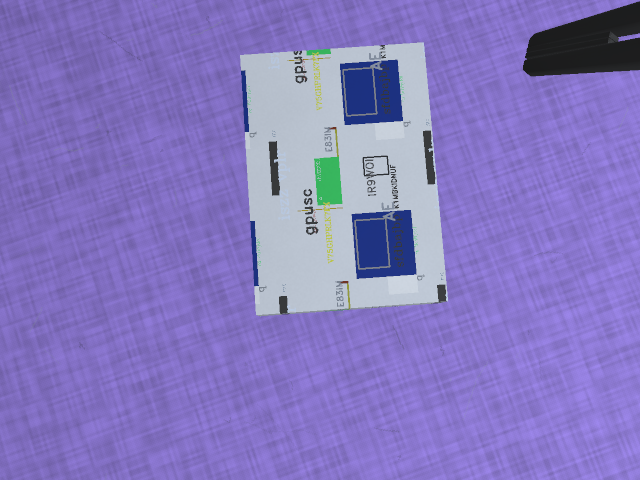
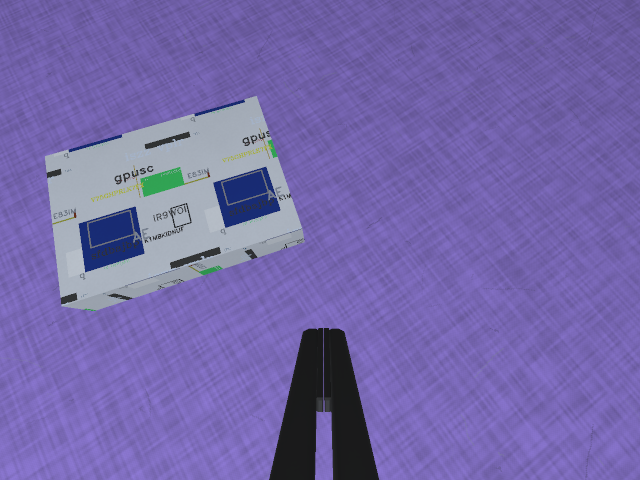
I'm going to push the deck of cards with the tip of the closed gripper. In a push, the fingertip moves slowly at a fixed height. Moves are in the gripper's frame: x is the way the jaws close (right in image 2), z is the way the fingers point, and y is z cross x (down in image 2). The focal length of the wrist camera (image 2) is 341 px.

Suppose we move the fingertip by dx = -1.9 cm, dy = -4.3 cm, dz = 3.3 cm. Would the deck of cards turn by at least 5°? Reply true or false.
true

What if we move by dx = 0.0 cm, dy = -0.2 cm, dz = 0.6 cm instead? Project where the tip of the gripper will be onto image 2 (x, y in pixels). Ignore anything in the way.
(323, 318)

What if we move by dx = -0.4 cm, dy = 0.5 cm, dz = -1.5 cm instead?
(312, 374)
